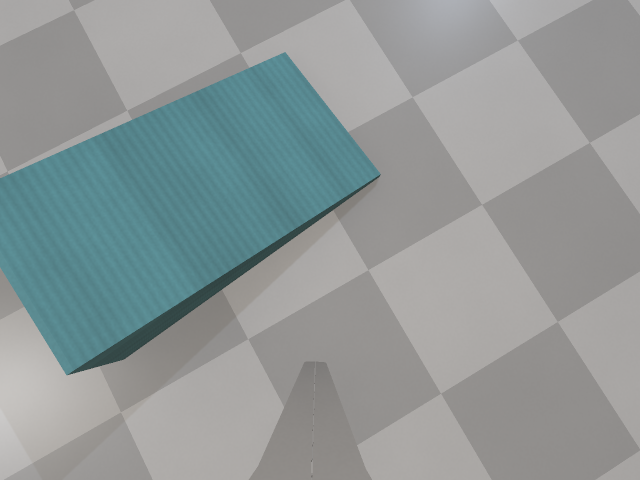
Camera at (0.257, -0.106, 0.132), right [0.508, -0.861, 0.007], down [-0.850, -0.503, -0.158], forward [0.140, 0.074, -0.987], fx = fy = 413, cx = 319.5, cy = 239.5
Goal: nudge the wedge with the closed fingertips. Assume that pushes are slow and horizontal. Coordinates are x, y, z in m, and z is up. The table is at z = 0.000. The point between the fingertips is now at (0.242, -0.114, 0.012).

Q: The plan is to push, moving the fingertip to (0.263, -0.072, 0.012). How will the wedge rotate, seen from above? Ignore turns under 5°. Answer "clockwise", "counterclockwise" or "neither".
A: counterclockwise
